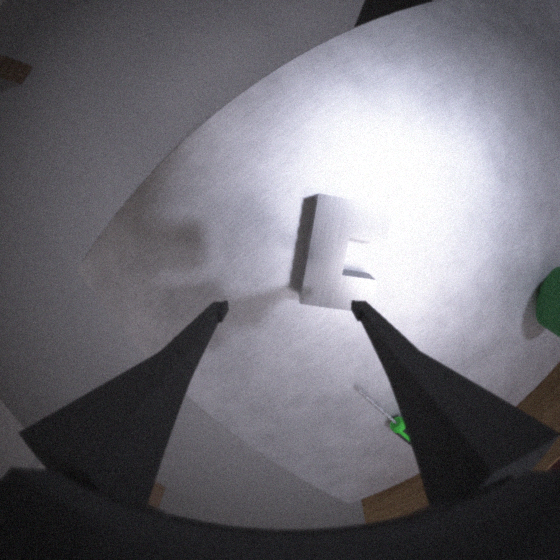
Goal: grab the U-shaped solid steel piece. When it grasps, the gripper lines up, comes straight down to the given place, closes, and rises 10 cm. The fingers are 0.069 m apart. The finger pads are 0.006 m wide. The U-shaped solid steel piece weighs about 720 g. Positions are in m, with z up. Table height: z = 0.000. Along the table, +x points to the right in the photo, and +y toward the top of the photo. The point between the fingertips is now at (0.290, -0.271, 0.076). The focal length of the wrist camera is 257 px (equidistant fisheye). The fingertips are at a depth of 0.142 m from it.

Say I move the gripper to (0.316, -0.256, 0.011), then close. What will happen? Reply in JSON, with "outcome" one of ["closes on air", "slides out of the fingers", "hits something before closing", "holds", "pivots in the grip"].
{"outcome": "holds"}

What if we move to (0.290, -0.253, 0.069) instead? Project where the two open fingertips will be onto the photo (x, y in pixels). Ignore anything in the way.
(229, 271) and (350, 270)

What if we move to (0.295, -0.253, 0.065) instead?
(239, 268) and (357, 268)

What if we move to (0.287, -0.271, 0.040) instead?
(236, 285) and (335, 284)

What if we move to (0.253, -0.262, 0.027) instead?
(195, 267) and (286, 266)

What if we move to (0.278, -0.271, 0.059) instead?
(217, 294) and (326, 294)

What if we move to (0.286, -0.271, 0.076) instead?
(222, 305) and (344, 305)

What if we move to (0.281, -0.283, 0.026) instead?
(232, 293) and (322, 293)

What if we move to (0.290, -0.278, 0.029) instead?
(243, 289) and (335, 288)
